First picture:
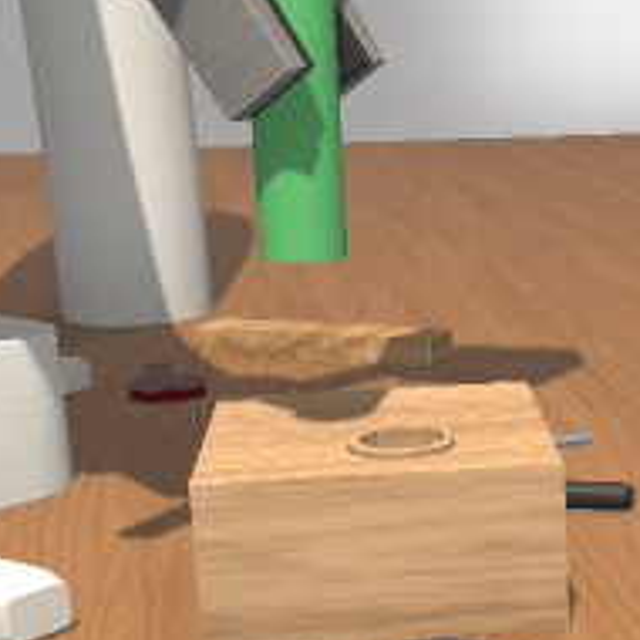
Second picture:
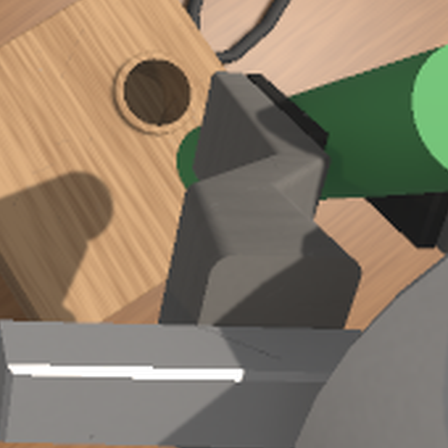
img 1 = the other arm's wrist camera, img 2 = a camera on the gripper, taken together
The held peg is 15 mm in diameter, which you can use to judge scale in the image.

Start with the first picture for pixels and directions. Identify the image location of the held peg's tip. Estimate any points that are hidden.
(304, 255)
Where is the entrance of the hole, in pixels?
(401, 437)
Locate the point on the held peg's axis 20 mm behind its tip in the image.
(297, 139)
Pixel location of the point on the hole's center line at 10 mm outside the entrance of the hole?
(397, 382)
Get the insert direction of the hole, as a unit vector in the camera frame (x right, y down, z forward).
[0.01, 0.95, 0.30]
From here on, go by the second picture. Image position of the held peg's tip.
(217, 164)
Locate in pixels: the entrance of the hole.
(157, 92)
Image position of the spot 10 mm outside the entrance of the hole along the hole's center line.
(173, 84)
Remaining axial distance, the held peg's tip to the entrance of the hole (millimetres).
31 mm
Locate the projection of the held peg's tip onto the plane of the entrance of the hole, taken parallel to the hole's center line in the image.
(157, 172)
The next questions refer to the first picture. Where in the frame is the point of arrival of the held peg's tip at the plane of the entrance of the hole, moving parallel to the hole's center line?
(317, 428)
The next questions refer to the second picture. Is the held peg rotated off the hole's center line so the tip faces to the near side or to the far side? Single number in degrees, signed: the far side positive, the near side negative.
-1
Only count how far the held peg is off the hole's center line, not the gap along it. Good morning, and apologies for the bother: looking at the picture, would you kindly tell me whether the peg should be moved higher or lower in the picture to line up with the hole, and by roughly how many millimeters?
Higher, by 17 mm
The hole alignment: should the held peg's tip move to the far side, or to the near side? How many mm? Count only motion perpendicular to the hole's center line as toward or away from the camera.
6 mm to the far side
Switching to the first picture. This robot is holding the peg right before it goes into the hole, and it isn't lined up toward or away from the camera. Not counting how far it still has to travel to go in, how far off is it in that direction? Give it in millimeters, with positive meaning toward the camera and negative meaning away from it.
-10 mm
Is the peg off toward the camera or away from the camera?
away from the camera
